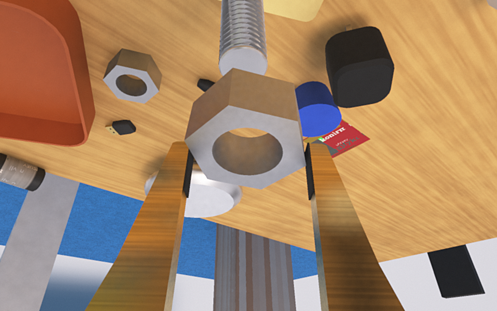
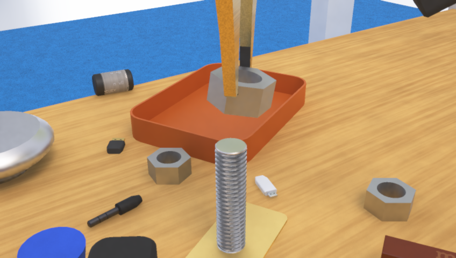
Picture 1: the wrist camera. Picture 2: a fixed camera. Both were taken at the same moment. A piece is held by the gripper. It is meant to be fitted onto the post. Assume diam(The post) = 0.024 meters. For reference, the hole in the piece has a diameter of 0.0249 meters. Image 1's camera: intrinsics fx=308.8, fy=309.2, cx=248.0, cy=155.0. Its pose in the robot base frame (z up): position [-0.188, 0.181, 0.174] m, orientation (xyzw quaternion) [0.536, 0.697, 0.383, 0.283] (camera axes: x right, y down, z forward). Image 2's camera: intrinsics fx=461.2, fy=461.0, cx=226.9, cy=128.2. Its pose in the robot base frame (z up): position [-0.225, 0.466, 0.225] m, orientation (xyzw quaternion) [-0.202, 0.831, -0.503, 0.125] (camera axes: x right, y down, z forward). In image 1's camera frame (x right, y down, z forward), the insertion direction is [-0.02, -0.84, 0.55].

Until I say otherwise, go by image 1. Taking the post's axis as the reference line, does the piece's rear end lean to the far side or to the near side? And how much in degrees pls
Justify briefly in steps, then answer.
If it were straight, the piece would be seen about 49° from end-on
It's seen about 41° from end-on
Its rear end leans 49 - 41 = 8° to the near side, so its leading end points to the far side
Final answer: near side, 8°

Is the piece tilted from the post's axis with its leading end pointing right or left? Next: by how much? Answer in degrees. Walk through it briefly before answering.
Leading end at [249, 115]
20 mm back along its center line: [247, 152]
If it were straight, that would be at [250, 157]
The difference has a component of 2.6 px left
At about 2.81 px/mm, that's 2.6 / 2.81 = 0.9 mm
Its rear end leans asin(0.9 / 20) = 3° that way, so its leading end points right
Final answer: right, 3°

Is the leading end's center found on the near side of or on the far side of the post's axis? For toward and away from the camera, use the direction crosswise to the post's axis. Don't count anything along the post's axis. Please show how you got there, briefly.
Image 1: leading end at [249, 115], post at [243, 67]
Image 2: leading end at [238, 104], post at [230, 145]
Let g be the gap along the axis, d the offset away from image 1's camera, and s the offset to the right in image 1
s ≈ 2.2 mm
In image 1 it looks 17.9 mm out along the axis: 0.66 g + 0.75 d - 0.01 s = 17.9
In image 2 it looks 5.5 mm across the axis (right is positive): -0.98 d - 0.2 s = 5.5
Solving: g = 34.0 mm, d = -6.1 mm
Final answer: near side
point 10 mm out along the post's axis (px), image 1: [243, 82]
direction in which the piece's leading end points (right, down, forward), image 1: [0.03, -0.75, 0.66]
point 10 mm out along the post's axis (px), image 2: [230, 133]
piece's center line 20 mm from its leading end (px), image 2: [243, 76]
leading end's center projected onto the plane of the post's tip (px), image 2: [238, 147]
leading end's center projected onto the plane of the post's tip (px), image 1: [247, 57]
